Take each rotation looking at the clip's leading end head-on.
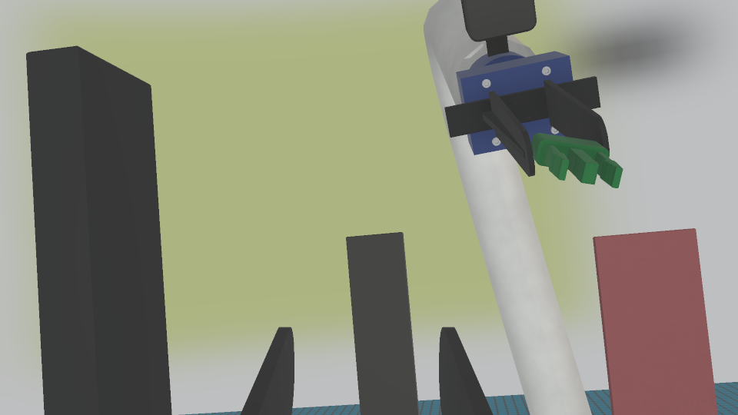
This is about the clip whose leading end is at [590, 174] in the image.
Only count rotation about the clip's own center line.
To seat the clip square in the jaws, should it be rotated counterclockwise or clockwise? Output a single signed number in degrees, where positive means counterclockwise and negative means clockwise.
20.1
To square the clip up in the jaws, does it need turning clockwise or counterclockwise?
Counterclockwise
